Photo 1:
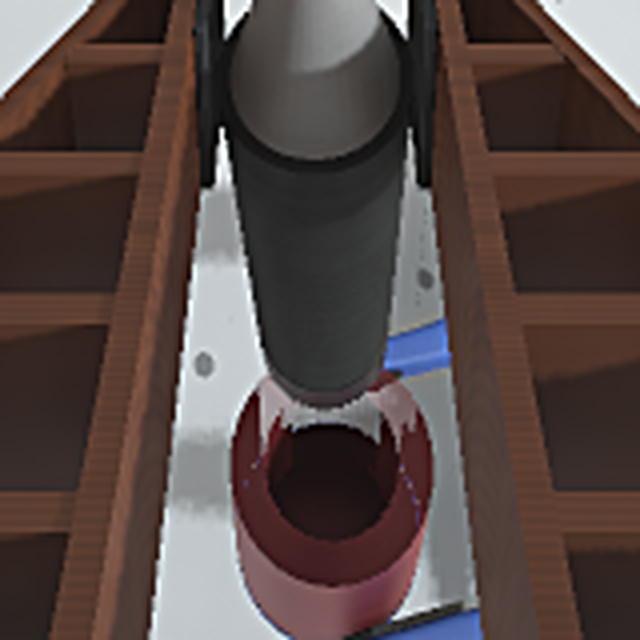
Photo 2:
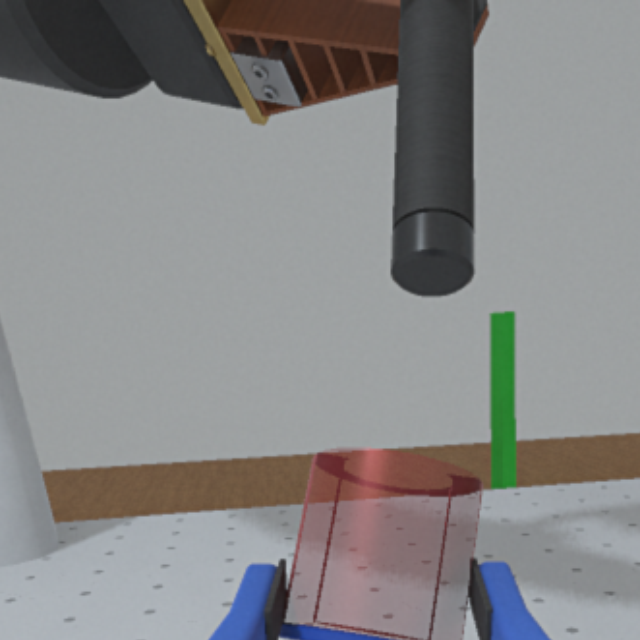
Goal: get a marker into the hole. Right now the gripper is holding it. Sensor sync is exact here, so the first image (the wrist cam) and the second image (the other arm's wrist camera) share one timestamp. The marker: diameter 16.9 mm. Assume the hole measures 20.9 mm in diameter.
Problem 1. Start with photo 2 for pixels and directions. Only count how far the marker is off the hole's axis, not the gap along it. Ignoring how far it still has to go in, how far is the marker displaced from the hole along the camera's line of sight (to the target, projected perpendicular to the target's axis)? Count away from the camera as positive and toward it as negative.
+1.8 mm

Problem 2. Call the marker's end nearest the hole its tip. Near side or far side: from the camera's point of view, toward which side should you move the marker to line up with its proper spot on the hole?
Near side

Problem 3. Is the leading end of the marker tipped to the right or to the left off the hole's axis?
right

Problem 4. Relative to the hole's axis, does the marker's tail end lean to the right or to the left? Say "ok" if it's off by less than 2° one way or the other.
left

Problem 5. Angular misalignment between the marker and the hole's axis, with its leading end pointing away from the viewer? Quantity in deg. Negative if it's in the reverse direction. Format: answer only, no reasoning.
-4
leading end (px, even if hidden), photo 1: (324, 336)
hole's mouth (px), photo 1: (331, 459)
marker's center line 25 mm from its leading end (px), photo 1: (322, 272)
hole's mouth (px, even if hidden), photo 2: (397, 474)
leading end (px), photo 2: (432, 277)
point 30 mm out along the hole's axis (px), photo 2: (421, 327)
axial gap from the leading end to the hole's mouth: 0.0419 m
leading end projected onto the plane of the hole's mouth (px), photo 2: (399, 477)
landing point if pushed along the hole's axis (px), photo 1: (319, 458)

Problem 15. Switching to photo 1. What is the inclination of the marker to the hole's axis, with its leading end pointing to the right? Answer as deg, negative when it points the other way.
+1
